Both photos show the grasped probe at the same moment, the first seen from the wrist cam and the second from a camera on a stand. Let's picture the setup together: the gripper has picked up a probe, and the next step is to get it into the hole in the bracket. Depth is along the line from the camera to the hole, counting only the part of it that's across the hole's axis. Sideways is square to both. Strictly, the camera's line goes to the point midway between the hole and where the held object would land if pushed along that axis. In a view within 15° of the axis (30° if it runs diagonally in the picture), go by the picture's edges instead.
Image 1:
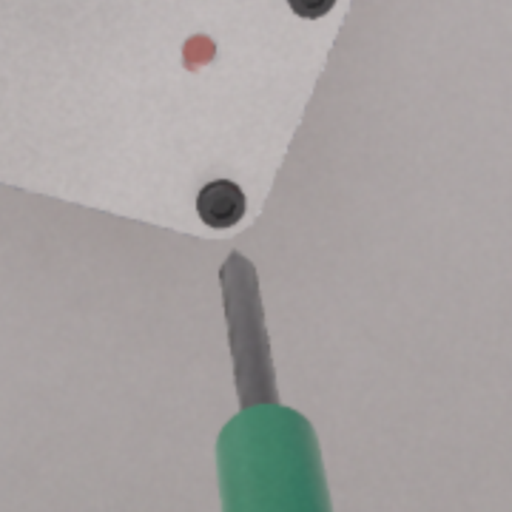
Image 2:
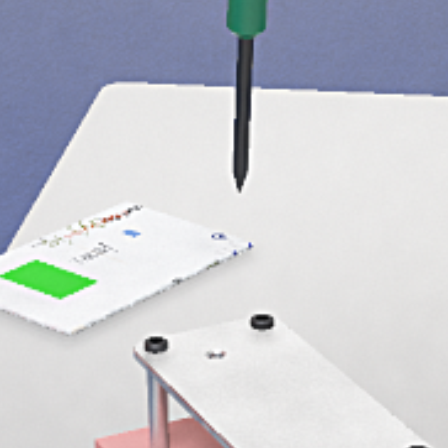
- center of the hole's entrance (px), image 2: (215, 354)

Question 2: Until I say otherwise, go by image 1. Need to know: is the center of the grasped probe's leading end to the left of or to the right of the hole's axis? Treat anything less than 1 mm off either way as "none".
left

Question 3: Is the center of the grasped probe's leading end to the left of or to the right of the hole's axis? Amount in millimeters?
left, 5.6 mm
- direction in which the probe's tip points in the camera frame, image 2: [-0.07, 0.80, 0.60]
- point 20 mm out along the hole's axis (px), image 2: (214, 276)

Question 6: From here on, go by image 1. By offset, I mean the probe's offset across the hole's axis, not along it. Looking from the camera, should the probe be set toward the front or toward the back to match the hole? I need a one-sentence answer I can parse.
It should be set toward the front.

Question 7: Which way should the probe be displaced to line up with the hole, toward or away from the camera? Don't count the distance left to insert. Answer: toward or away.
toward

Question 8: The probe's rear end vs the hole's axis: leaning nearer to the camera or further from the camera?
nearer

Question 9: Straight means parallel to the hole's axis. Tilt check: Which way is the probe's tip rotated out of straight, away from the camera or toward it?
The tip is rotated 7° away from the camera.
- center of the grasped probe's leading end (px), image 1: (234, 251)
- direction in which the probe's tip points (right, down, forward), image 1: [-0.08, -0.31, 0.95]
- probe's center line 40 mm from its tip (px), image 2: (246, 30)
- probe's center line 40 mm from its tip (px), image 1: (266, 444)
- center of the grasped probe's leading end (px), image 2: (239, 192)
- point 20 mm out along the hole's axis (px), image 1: (234, 124)

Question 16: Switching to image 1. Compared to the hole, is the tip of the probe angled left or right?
Right.

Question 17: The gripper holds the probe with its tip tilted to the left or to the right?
The tip is tilted to the right.
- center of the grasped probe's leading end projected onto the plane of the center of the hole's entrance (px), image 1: (163, 89)
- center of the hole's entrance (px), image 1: (200, 53)
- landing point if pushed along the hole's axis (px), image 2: (240, 353)

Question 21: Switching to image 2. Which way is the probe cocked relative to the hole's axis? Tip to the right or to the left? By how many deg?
left, 3°

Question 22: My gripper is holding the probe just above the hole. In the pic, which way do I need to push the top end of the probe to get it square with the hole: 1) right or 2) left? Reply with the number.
2
